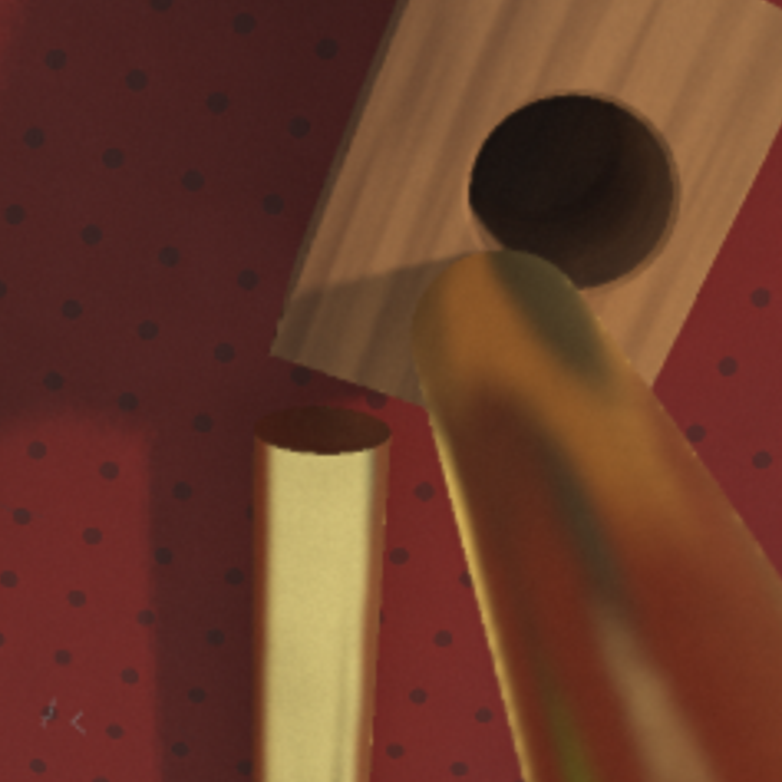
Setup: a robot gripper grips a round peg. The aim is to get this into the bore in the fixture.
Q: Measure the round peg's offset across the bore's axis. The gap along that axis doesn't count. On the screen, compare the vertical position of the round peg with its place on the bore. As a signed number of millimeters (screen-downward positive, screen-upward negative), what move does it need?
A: -17.7 mm

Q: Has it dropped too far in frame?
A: Yes

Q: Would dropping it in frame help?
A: No

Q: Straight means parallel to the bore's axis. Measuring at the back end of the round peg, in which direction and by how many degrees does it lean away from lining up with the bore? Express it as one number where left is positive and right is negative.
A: -4°

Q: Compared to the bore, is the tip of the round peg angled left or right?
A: Left.

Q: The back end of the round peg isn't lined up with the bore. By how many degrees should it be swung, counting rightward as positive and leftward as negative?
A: -4°

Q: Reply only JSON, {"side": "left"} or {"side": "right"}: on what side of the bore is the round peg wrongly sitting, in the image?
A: {"side": "left"}

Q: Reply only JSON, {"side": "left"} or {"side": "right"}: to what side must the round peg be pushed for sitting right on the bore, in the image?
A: {"side": "right"}

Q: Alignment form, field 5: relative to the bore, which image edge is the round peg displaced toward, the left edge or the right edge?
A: Left edge
